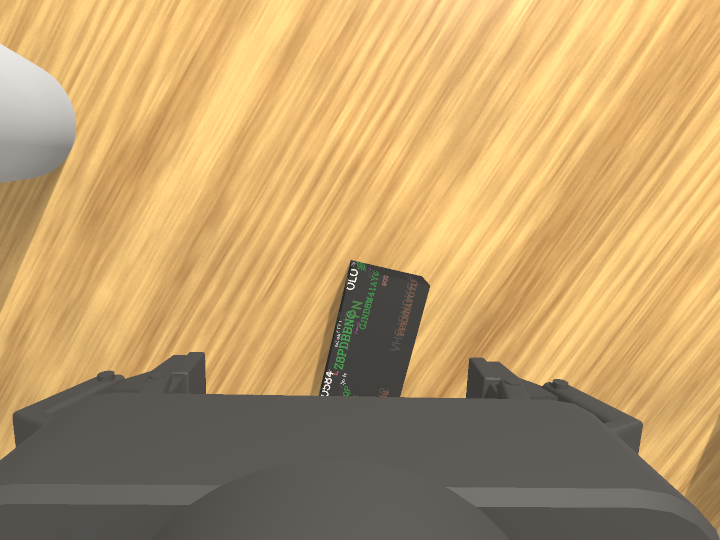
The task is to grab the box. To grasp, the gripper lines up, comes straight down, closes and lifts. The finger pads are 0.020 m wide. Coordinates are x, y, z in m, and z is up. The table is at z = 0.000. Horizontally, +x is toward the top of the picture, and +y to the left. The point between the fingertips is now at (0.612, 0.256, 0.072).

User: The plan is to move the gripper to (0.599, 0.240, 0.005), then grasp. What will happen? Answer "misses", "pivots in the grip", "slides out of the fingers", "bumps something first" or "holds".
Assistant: holds
